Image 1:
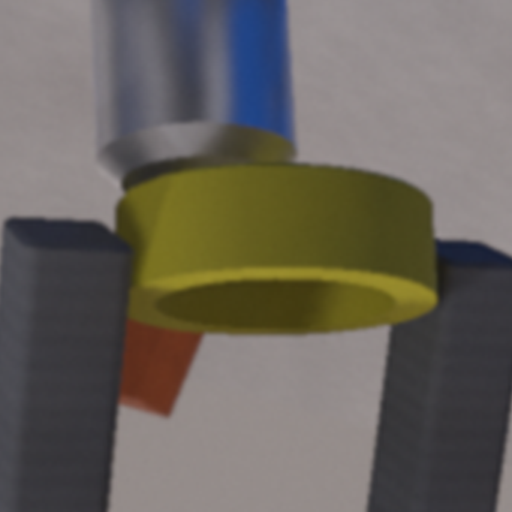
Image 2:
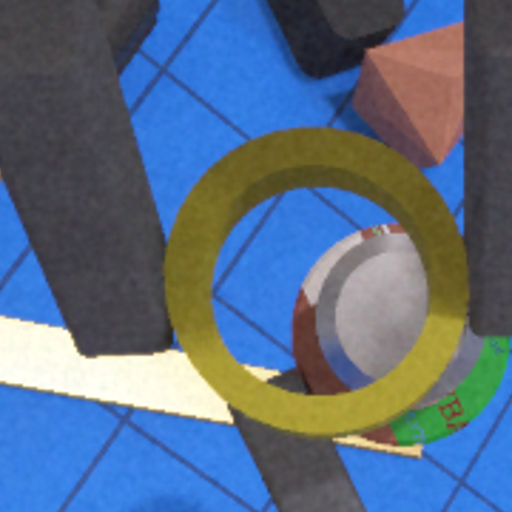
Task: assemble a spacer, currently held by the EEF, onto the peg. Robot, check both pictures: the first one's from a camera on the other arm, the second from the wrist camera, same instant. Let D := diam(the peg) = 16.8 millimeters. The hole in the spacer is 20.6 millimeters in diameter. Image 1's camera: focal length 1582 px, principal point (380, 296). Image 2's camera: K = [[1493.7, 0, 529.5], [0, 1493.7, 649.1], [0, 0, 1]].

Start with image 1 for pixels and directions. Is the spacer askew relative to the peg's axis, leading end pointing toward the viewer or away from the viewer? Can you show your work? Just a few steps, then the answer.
If it were straight, the spacer would be seen about 72° from end-on
It's seen about 74° from end-on
Its tail end leans 74 - 72 = 2° away from the viewer, so its leading end points toward the viewer
Final answer: toward
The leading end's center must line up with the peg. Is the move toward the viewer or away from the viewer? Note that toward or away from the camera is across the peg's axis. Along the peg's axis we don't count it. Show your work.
Leading end at (275, 208), peg at (198, 182)
Gap along the axis ≈ 1.0 mm
Pushed straight on, it lands at (274, 197)
Its miss has a component of 18.7 px away from the viewer
Scale that way ≈ 3.89 px/mm
Offset = 18.7 / 3.89 = 4.8 mm
Final answer: toward
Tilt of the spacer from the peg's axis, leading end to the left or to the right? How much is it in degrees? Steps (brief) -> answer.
Leading end at (275, 208)
10 mm back along its center line: (276, 322)
If it were straight, that would be at (282, 320)
The difference has a component of 5.6 px to the left
At about 11.83 px/mm, that's 5.6 / 11.83 = 0.5 mm
Its tail end leans asin(0.5 / 10) = 3° that way, so its leading end points to the right
Final answer: right, 3°
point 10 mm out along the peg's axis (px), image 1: (204, 298)
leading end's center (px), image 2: (320, 296)
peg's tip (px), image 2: (401, 318)
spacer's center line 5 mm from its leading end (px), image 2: (319, 287)
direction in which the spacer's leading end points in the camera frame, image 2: [-0.11, -0.07, 0.99]
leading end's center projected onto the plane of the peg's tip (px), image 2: (321, 297)
